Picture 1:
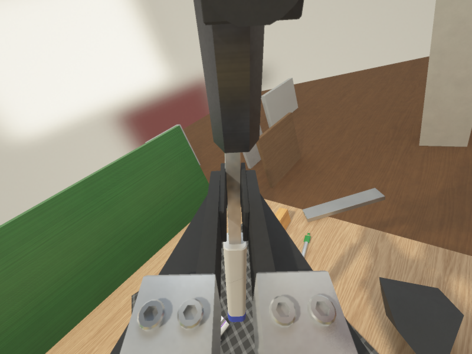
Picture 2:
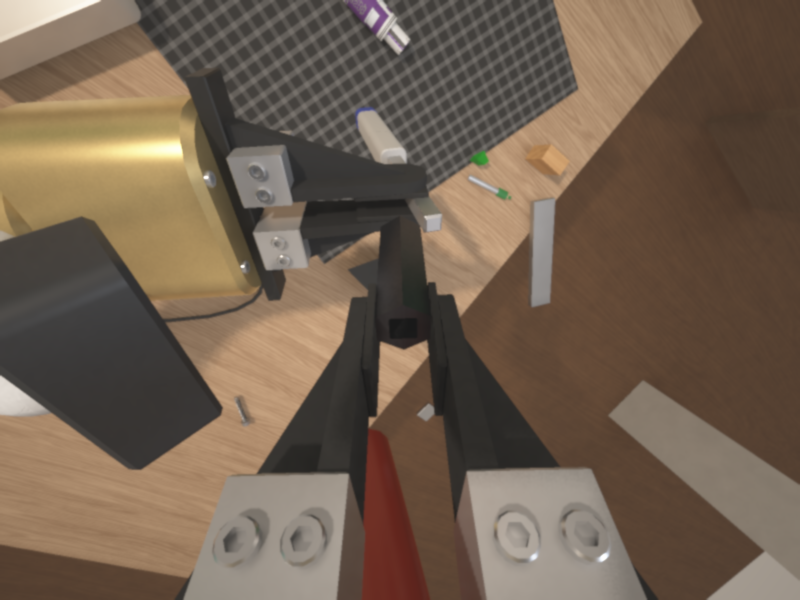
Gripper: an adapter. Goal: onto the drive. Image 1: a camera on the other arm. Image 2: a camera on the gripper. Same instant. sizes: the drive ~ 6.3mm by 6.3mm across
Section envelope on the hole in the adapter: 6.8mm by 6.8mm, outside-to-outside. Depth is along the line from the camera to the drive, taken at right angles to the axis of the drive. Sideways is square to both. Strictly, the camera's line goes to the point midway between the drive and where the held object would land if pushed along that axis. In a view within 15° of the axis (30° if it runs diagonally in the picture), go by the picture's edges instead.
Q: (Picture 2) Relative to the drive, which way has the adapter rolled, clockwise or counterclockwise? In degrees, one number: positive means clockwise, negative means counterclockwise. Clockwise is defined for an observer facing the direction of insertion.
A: 0
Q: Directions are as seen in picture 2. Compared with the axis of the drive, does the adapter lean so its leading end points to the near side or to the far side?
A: far side
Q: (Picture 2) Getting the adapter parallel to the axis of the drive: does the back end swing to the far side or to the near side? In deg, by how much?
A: 7° to the far side
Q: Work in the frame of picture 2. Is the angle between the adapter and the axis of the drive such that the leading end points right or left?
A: right
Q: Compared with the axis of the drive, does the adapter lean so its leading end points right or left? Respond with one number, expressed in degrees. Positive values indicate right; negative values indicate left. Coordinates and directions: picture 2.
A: +11
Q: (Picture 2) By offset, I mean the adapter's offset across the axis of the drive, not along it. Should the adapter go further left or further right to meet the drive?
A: right
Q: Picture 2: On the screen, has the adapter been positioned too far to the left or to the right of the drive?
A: It has been positioned too far to the left.
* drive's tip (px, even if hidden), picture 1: (232, 133)
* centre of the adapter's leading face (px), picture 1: (236, 141)
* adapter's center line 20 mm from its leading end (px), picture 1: (233, 76)
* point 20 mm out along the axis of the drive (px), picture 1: (230, 75)
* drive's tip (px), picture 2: (433, 224)
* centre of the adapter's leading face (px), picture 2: (400, 235)
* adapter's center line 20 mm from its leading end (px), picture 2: (401, 270)
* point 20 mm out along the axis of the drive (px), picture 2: (454, 257)
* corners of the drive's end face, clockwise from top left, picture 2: (426, 218), (441, 216), (440, 230), (425, 232)
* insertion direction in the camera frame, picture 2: [-0.23, -0.65, 0.72]
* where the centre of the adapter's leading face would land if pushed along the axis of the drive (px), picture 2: (399, 233)
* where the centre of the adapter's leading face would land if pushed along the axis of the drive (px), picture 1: (236, 145)
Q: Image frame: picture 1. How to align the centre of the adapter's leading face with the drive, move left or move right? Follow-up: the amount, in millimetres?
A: 1.4 mm left
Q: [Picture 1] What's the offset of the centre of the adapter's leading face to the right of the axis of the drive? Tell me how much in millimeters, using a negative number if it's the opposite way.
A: +1.4
